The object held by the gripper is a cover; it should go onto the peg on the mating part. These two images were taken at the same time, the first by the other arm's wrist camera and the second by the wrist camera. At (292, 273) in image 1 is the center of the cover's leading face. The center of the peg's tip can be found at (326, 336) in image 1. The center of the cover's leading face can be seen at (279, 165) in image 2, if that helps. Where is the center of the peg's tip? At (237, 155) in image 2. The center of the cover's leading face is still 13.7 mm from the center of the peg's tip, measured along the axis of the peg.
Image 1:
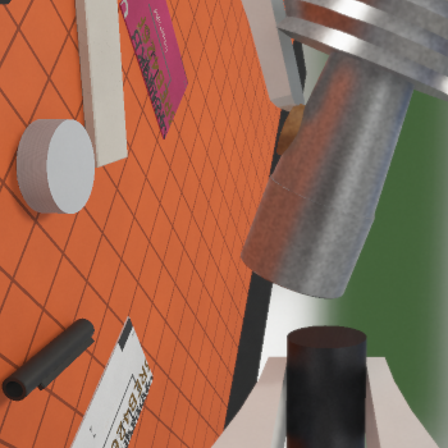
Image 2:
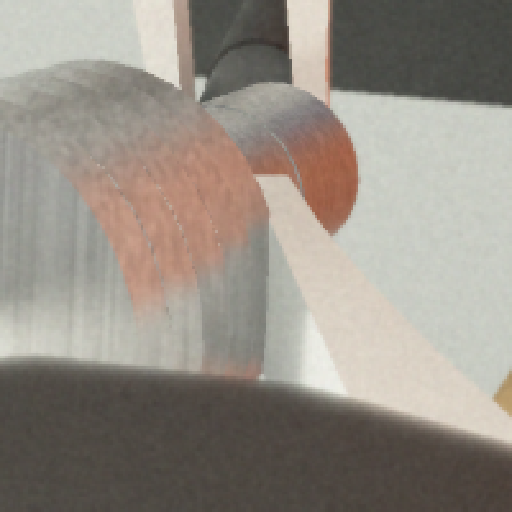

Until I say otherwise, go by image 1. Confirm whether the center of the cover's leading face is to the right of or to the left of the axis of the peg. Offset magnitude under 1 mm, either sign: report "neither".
left
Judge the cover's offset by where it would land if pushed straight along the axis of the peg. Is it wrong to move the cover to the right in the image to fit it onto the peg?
No
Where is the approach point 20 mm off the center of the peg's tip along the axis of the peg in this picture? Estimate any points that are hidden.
(327, 241)
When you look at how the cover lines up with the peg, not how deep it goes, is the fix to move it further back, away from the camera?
Yes
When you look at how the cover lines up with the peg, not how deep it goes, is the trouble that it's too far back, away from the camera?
No
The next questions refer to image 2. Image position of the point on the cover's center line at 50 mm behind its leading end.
(74, 265)
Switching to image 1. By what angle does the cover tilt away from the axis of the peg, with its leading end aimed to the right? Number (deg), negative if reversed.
-21
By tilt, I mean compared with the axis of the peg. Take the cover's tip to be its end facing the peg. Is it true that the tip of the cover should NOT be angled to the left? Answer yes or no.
yes
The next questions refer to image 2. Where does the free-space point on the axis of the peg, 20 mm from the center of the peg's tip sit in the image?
(222, 198)
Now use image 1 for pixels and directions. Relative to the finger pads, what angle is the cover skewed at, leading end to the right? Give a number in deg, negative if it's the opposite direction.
-34
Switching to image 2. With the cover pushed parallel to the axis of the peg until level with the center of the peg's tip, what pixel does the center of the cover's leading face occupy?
(286, 137)
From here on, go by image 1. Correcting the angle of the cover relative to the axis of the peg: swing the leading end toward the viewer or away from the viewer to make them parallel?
toward
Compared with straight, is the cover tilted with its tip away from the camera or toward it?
It's tilted with its tip away from the camera.
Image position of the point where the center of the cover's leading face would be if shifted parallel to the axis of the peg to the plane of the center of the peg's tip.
(291, 339)
